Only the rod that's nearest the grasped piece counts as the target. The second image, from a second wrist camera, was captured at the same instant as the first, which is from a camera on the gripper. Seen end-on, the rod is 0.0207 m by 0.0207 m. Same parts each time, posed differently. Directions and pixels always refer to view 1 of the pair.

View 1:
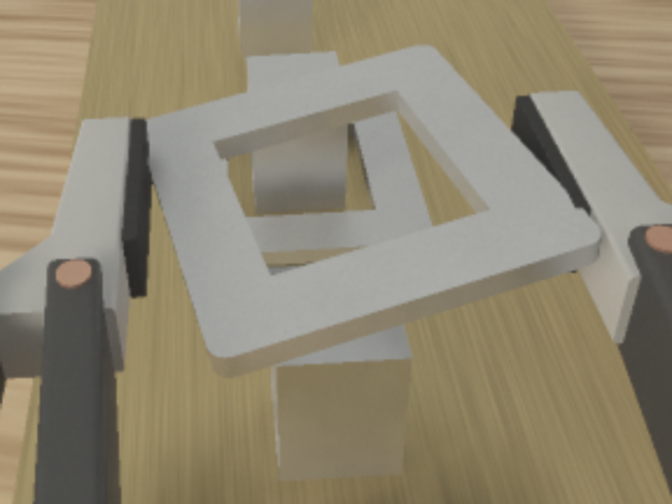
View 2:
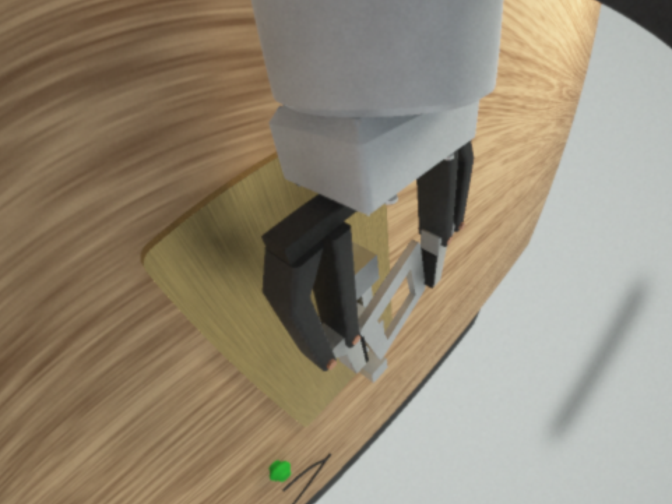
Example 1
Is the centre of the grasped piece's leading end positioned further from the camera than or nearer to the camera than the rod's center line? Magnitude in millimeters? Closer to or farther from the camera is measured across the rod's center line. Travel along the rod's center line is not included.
6.2 mm further
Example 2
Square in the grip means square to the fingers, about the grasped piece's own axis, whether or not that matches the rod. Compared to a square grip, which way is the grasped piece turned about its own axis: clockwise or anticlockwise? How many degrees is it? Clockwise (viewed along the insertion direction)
13 degrees anticlockwise
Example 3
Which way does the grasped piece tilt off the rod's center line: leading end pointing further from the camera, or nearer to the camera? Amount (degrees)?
1 degree further
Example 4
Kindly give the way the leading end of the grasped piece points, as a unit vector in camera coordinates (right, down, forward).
[0.15, 0.82, 0.55]

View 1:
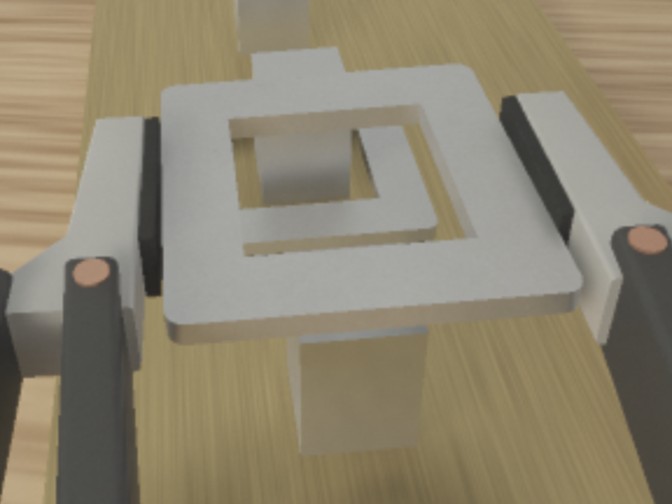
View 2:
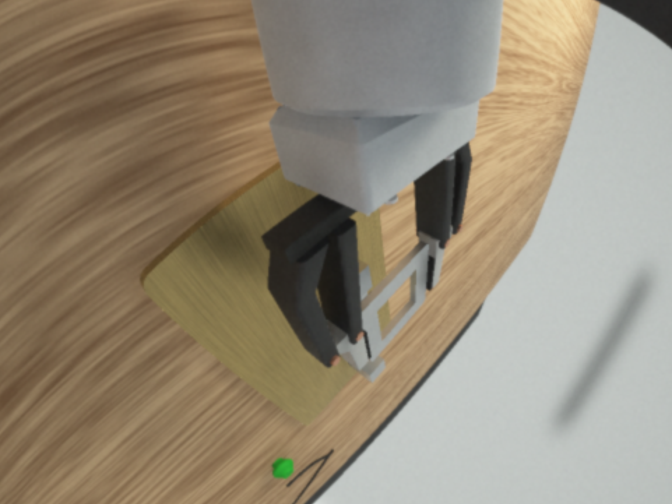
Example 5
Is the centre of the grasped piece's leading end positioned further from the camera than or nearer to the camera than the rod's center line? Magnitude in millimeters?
1.4 mm nearer
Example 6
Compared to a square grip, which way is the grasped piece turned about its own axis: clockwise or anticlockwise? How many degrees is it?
2 degrees anticlockwise
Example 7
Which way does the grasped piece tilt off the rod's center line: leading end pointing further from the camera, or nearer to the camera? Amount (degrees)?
0 degrees
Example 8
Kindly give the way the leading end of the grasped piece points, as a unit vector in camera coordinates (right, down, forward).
[0.05, 0.83, 0.55]
